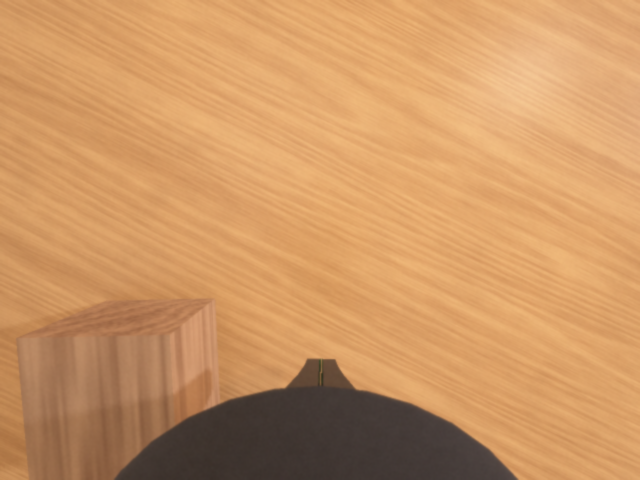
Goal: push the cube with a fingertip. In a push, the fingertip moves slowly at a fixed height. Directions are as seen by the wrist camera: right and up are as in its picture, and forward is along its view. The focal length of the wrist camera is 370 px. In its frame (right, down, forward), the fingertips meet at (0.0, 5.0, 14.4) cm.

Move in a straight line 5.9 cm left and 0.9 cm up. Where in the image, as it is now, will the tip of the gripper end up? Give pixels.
(170, 345)

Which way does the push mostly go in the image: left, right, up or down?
left

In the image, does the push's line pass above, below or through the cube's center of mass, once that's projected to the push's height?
Above it

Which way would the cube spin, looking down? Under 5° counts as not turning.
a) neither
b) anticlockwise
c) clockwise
b
